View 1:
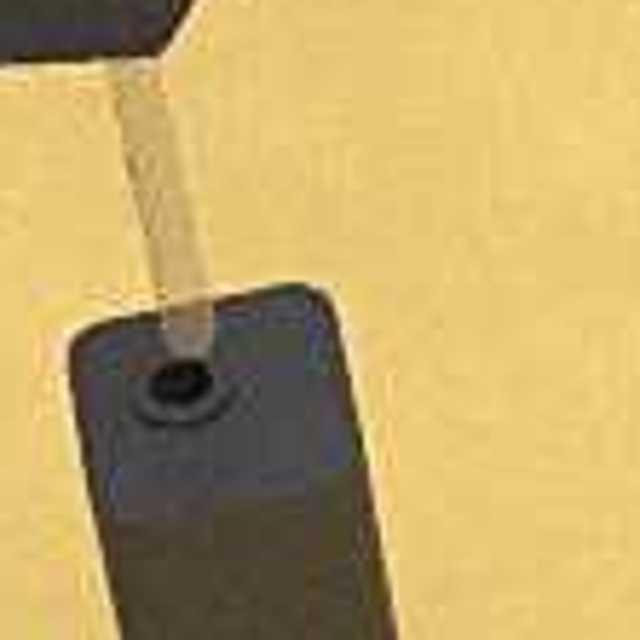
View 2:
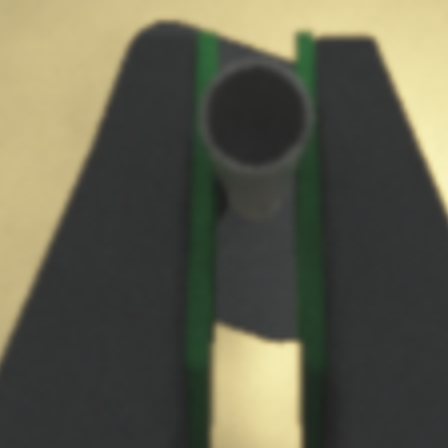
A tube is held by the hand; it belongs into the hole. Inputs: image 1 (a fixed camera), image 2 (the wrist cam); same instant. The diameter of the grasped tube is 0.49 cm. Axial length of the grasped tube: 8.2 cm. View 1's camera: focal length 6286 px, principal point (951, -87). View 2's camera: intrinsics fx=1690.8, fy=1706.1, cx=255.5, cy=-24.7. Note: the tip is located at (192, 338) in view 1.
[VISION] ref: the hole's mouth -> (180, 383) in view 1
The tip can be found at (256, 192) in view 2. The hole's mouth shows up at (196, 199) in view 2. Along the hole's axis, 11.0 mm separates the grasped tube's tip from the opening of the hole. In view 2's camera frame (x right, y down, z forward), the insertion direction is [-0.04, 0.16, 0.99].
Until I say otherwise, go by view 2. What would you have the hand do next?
Tilt the tube's rear end 2° right, pivoting on its tip. Shift the tube 5.3 mm left. Then guide it straight in.
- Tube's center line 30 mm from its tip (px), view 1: (141, 107)
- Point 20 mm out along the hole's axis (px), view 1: (151, 240)
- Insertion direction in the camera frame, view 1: [0.05, 0.72, 0.69]
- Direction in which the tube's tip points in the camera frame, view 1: [0.07, 0.74, 0.67]
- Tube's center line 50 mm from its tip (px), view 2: (256, 160)
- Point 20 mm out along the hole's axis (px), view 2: (198, 191)
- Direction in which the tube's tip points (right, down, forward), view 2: [0.00, 0.17, 0.99]
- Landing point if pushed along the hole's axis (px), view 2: (251, 197)
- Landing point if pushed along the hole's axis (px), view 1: (207, 416)
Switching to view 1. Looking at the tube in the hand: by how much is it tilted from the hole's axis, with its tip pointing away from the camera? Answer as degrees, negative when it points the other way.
-2
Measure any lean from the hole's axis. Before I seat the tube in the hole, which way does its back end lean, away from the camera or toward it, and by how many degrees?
Away from the camera, by 2 degrees.
